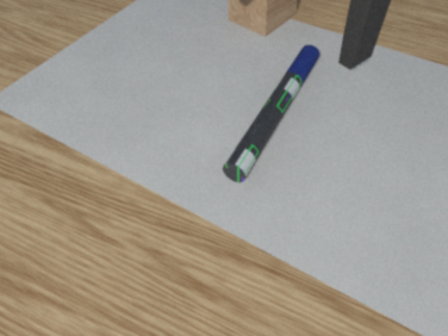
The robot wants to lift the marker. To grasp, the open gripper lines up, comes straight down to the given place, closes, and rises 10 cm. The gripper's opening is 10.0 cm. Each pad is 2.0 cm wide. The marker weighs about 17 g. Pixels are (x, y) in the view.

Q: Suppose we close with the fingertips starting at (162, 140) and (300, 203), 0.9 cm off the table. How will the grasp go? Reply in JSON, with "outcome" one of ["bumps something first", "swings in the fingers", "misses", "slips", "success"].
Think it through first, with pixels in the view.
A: Way in: clear.
The fingers overlap it by 0.8 cm from their tips.
Width at the pads: 1.5 cm
Once gripped, the pads press on it about 5° from head-on.
Weight: about 17 g
Center of mass: (277, 104), 6.7 cm horizontally from the middle of where it's gripped
The pads can hold that.
Answer: {"outcome": "success"}
